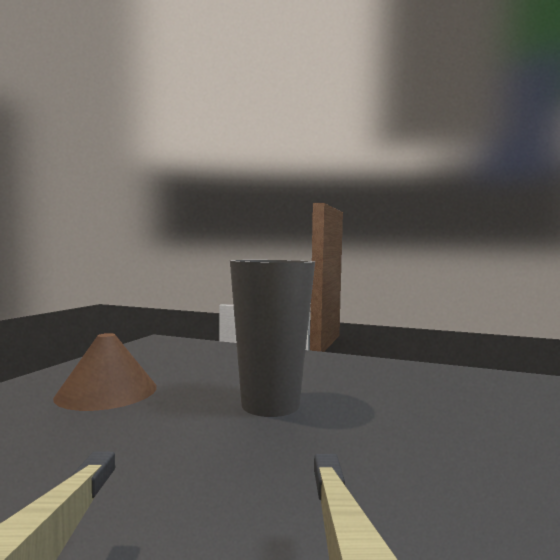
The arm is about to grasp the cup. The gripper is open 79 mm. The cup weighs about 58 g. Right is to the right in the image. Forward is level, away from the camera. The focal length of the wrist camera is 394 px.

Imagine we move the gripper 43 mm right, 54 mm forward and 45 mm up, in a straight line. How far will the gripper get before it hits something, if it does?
All the way

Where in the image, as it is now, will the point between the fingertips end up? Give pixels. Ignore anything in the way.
[314, 326]

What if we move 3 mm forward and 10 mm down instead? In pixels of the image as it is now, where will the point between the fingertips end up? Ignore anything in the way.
[216, 480]

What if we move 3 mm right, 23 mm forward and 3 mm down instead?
[230, 440]

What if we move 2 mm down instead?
[215, 465]

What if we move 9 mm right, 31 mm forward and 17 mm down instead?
[244, 460]

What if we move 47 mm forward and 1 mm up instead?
[229, 411]

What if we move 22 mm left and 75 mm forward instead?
[198, 392]

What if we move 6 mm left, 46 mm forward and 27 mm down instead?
[218, 463]

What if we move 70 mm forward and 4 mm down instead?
[234, 403]
